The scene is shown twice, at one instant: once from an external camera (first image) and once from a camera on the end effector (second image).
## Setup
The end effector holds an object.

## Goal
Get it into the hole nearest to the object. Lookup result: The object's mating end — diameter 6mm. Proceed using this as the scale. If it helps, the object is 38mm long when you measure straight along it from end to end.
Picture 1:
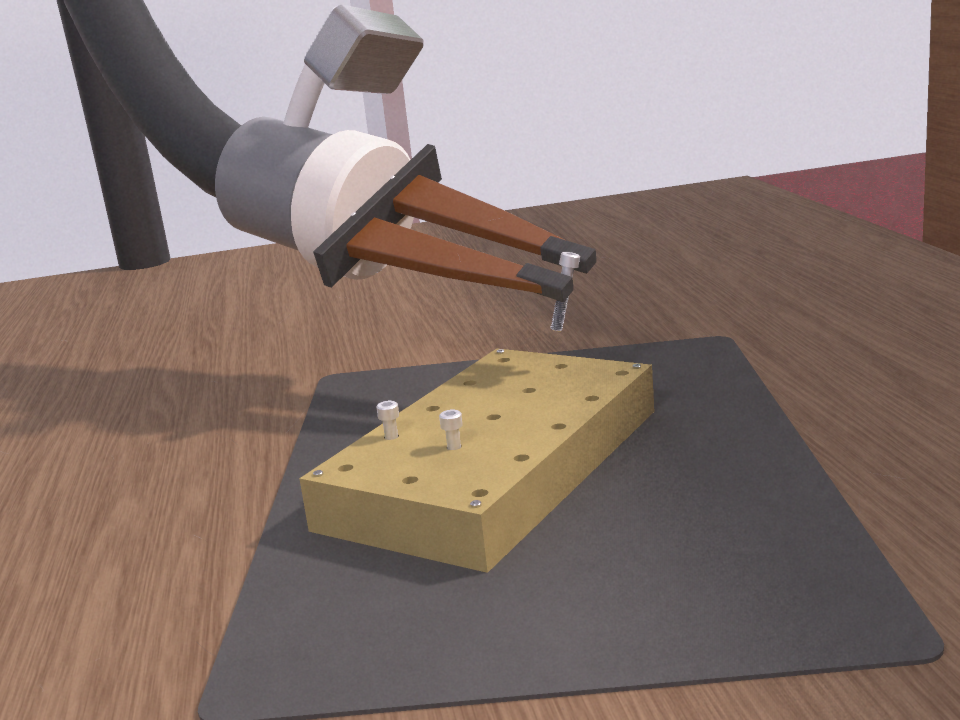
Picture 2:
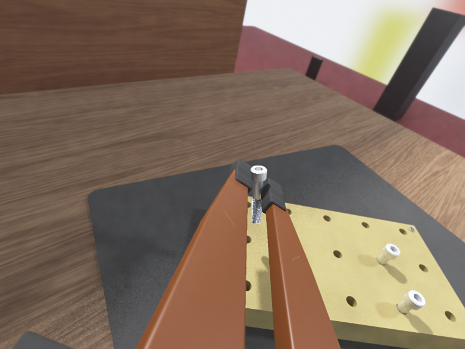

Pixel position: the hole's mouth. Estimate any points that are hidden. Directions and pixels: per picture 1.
(561, 366)
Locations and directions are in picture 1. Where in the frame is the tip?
(556, 329)
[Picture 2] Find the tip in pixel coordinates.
(256, 221)
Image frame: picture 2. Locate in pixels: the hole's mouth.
(246, 239)
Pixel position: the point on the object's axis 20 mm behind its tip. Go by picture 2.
(257, 195)
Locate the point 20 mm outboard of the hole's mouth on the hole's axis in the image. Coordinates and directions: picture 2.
(253, 220)
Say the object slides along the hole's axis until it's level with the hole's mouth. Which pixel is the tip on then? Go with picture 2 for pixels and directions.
(249, 239)
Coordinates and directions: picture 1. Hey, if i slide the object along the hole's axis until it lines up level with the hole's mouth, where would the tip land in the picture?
(559, 367)
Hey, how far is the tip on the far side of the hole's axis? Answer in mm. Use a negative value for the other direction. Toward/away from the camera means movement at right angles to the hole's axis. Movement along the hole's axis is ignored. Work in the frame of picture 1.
-1
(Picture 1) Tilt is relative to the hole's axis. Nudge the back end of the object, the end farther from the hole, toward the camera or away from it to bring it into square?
Toward the camera
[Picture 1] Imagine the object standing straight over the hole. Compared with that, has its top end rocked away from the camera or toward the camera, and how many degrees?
Away from the camera, 5 degrees.
